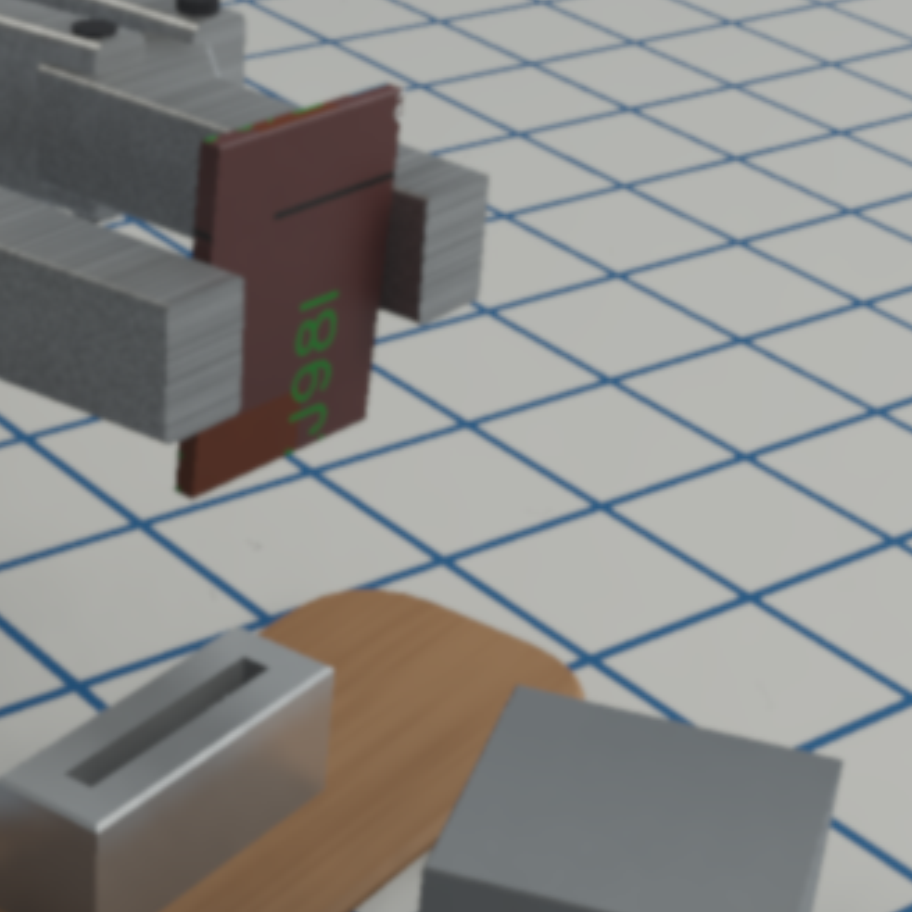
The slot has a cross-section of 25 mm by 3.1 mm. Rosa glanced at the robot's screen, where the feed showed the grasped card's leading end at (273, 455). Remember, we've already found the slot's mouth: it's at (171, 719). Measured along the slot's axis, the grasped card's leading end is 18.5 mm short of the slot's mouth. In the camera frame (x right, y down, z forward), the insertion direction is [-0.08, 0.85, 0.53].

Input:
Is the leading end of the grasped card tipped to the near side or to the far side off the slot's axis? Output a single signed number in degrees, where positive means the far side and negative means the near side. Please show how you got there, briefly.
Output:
Leading end at (273, 455)
30 mm back along its center line: (304, 135)
If it were straight, that would be at (292, 135)
The difference has a component of 1.1 px to the far side
At about 4.33 px/mm, that's 1.1 / 4.33 = 0.3 mm
Its tail end leans asin(0.3 / 30) = 1° that way, so its leading end points to the near side
So: -1
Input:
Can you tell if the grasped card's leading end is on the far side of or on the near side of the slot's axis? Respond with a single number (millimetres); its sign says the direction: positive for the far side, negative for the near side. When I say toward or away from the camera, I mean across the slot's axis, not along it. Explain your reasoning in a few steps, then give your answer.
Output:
Leading end at (273, 455), slot at (171, 719)
Gap along the axis ≈ 18.5 mm
Pushed straight in, it lands at (262, 631)
Its miss has a component of 92.0 px to the far side
Scale that way ≈ 5.97 px/mm
Offset = 92.0 / 5.97 = 15.4 mm
So: 15.4
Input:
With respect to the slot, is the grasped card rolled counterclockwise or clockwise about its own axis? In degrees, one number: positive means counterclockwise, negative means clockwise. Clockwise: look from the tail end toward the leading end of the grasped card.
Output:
-3
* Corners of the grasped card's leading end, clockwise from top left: (174, 492), (348, 413), (366, 421), (192, 501)
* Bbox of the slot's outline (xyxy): [63, 656, 270, 787]
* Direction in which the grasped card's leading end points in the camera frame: [-0.11, 0.85, 0.52]
